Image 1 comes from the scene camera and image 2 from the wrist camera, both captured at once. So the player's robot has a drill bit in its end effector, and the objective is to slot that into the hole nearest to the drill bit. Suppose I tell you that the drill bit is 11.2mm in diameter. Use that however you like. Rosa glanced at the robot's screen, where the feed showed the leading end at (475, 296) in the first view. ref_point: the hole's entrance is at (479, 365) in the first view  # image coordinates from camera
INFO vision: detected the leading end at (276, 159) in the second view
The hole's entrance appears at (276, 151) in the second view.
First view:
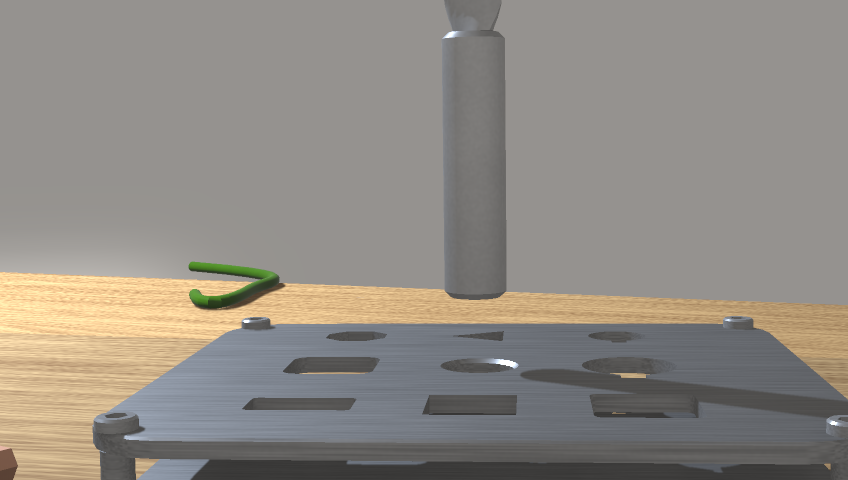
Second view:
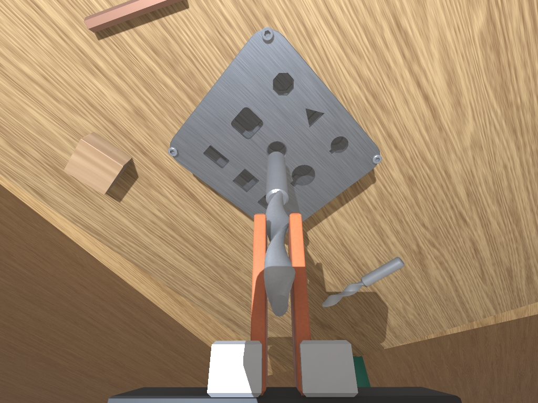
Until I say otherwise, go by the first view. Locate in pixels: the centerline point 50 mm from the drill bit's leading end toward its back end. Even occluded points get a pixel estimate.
(473, 16)

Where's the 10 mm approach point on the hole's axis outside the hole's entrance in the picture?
(478, 310)

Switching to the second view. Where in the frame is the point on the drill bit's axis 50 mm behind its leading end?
(277, 203)

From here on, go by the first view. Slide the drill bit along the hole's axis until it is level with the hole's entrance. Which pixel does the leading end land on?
(476, 365)

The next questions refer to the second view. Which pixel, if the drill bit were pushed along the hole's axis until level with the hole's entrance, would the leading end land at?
(275, 151)

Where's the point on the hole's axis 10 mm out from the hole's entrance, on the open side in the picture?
(277, 157)

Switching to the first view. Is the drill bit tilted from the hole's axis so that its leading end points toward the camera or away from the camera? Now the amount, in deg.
0°

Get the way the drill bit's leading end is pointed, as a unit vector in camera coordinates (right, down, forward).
[0.01, 1.00, 0.09]

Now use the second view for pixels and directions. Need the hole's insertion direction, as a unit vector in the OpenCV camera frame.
[0.01, -0.56, 0.83]

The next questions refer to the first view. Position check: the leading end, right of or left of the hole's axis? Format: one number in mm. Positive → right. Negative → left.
-0.5
